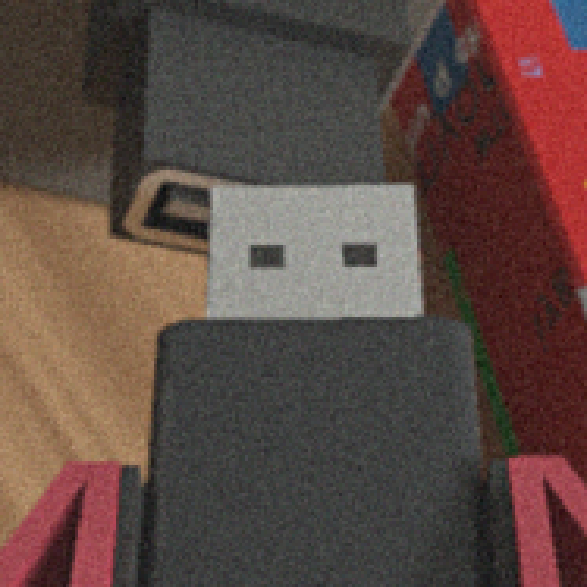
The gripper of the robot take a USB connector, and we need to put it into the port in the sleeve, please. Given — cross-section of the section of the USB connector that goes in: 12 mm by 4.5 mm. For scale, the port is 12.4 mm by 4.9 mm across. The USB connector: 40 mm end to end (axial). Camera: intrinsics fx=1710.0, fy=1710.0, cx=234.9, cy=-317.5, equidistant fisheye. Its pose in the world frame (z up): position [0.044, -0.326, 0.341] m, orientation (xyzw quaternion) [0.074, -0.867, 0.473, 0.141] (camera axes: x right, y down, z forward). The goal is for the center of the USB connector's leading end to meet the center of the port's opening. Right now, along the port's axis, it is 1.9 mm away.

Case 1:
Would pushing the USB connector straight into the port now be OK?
Not yet. Tilt the USB connector's tail end 3 deg away from the viewer, pivoting on its tip. Turn it 20 deg clockwise, as seen from its tail end. Shift the USB connector 4.1 mm to the left and 3.5 mm away from the viewer. Then slide it straight in.
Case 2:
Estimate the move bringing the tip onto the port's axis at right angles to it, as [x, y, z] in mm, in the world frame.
[2.6, 0.0, -4.7]
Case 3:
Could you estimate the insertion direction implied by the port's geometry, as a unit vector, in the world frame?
[0.00, -1.00, 0.00]
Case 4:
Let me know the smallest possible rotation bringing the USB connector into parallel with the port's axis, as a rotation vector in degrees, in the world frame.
[-2, 0, 3]
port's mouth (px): (246, 222)
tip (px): (312, 208)
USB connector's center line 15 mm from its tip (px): (314, 410)
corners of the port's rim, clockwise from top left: (161, 178), (353, 217), (326, 263), (139, 226)
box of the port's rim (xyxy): [139, 178, 353, 263]
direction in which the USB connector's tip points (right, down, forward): [0.03, -0.51, 0.86]
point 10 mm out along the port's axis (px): (248, 353)
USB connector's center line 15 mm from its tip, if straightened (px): (322, 416)
